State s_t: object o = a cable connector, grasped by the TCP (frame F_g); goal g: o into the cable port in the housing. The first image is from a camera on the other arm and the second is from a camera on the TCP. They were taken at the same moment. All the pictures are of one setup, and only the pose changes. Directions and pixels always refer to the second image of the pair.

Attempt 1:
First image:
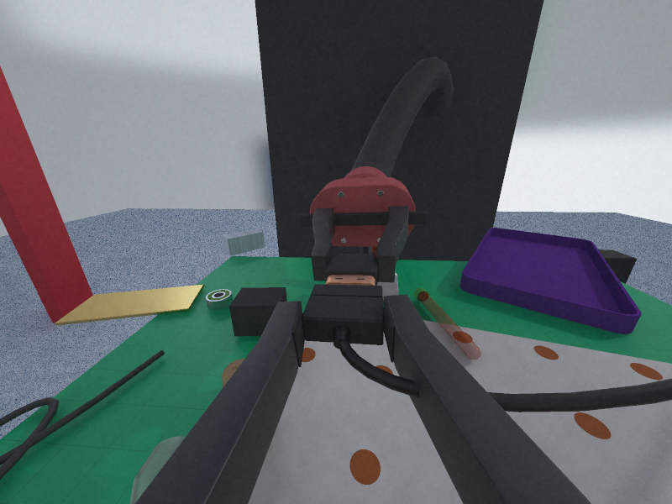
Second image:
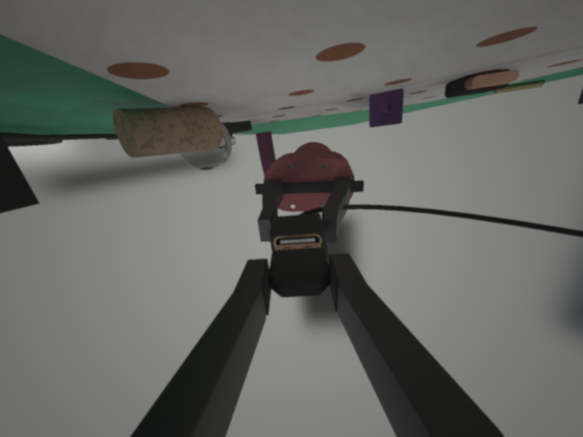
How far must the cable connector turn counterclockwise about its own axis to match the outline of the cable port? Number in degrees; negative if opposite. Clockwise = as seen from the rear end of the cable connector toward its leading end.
0

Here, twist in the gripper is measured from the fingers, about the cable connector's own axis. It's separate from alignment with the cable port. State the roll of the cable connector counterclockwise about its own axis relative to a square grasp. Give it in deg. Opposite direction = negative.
0

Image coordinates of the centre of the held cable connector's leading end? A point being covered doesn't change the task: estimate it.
(297, 248)

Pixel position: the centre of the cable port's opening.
(297, 241)

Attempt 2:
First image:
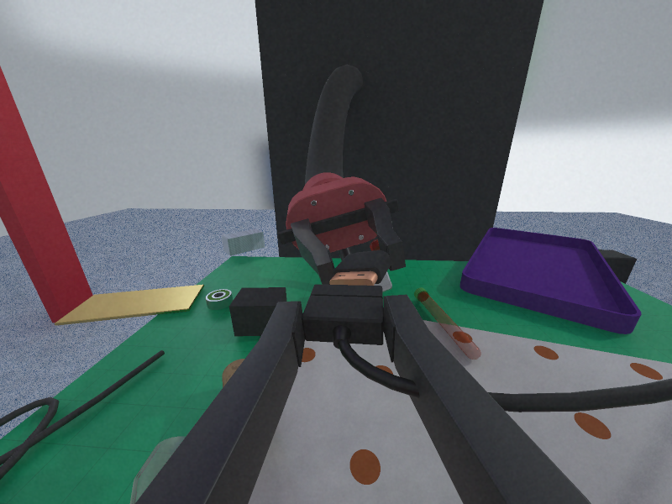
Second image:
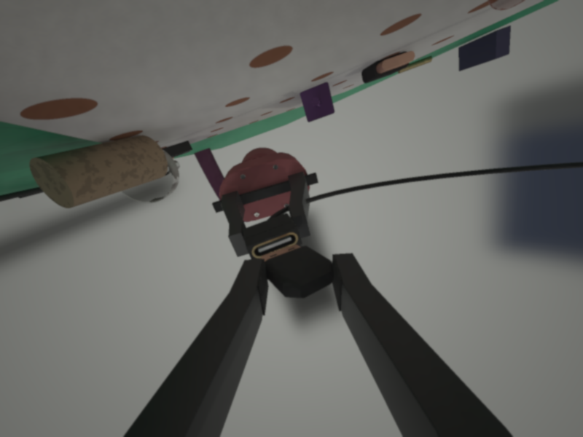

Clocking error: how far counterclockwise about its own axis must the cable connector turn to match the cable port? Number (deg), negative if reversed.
14

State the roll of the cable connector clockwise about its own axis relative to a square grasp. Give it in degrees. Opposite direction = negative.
3

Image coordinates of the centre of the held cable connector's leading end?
(279, 254)

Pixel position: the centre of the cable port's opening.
(275, 245)
